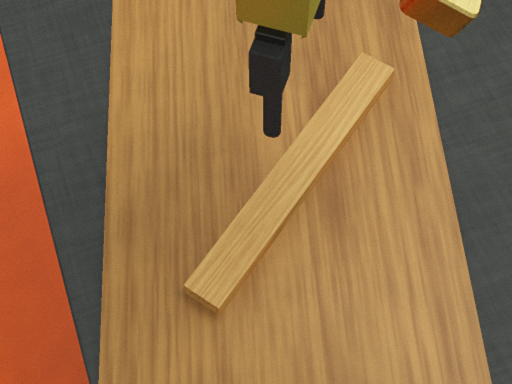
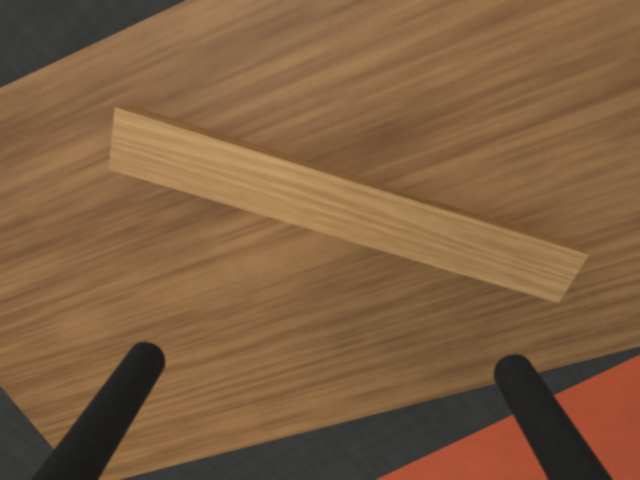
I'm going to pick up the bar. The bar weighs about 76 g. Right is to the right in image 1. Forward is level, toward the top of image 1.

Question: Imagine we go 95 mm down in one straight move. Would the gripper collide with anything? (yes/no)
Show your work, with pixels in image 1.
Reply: Path of the gripper's tip: (294, 71) to (290, 146)
Height above the table: 120 mm to 26 mm
Nothing is in the way.
Answer: no
